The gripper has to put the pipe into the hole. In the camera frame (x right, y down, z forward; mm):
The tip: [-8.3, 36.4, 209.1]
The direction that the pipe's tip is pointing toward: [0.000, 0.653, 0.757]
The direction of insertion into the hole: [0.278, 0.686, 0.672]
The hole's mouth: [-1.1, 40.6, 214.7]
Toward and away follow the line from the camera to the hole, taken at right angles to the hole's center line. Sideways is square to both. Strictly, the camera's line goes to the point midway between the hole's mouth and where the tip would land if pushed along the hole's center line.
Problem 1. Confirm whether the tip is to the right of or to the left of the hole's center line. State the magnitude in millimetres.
left, 5.0 mm
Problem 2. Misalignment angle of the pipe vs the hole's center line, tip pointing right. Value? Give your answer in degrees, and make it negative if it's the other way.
-13
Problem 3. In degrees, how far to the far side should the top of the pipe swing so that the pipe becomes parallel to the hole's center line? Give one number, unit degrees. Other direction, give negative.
11
